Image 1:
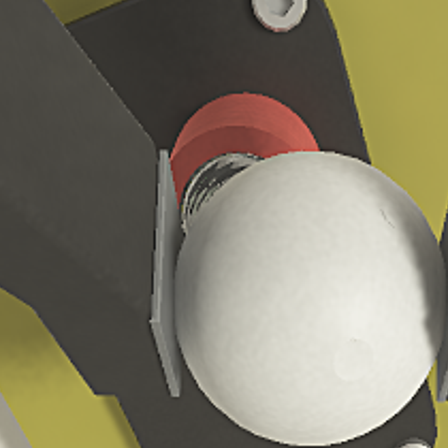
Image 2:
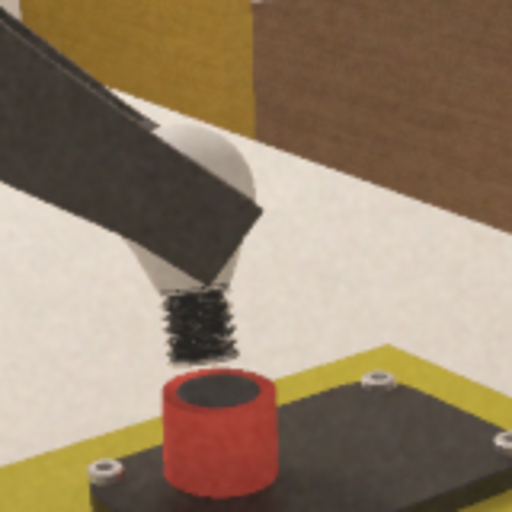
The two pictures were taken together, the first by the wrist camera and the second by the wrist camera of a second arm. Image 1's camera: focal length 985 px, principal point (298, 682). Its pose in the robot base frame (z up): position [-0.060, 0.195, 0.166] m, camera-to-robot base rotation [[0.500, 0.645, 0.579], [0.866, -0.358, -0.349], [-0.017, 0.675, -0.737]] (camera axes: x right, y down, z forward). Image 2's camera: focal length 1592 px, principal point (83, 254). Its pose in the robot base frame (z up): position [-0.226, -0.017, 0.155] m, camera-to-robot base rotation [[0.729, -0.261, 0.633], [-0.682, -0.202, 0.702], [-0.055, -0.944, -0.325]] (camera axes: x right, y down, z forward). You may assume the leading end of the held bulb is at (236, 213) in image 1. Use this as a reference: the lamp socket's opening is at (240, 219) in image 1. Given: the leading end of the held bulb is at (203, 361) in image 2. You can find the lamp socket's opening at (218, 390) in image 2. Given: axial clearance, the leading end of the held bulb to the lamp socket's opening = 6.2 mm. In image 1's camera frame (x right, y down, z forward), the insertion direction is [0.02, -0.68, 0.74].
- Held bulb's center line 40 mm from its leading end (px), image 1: (341, 344)
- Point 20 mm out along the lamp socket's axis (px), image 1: (229, 278)
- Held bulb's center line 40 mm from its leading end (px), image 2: (175, 144)
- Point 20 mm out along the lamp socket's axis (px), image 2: (215, 289)
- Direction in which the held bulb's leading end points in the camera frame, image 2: [0.13, 0.99, 0.04]
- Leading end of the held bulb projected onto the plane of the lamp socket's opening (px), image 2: (205, 392)
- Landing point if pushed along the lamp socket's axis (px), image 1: (240, 197)
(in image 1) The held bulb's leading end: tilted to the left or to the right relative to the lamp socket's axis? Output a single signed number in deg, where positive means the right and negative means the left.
-17
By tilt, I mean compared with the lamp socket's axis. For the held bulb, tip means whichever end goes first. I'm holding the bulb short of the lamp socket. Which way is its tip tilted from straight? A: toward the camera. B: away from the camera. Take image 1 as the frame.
B
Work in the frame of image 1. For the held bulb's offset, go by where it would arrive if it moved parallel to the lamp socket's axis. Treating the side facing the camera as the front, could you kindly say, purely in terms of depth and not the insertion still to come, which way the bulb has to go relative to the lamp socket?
Toward the back
